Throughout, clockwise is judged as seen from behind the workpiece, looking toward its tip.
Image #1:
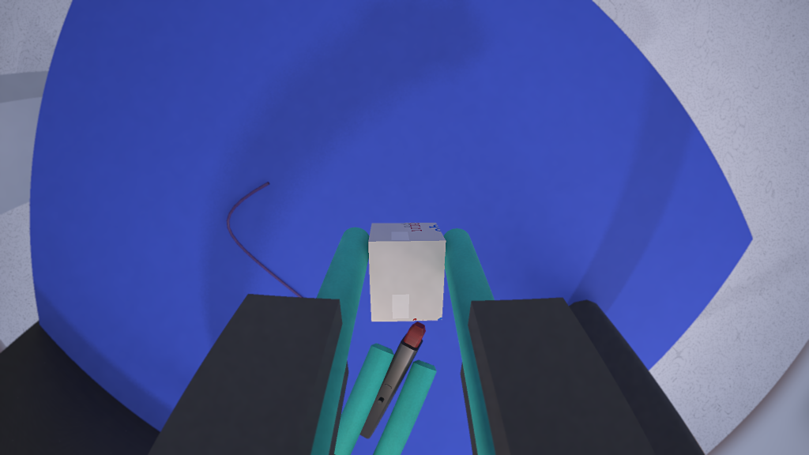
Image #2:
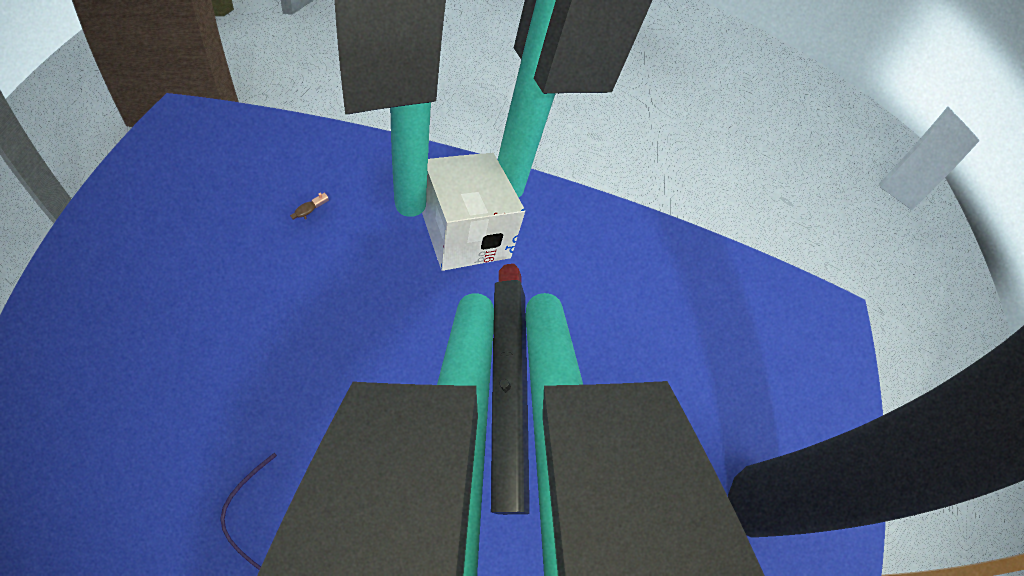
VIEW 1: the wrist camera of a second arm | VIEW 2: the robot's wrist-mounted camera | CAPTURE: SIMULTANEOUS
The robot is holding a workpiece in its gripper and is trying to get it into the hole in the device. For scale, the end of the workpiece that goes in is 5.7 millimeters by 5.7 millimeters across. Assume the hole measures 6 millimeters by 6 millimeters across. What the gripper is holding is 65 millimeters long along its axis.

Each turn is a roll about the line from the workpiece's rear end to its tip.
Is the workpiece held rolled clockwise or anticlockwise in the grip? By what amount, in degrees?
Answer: Anticlockwise, 11°
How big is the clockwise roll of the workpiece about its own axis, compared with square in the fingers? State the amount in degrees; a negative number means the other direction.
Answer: -11
